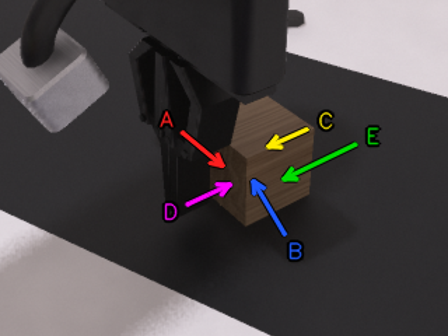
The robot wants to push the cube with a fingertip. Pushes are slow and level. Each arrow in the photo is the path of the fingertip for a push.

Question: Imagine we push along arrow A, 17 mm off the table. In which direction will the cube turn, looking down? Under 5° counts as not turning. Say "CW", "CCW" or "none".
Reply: CCW
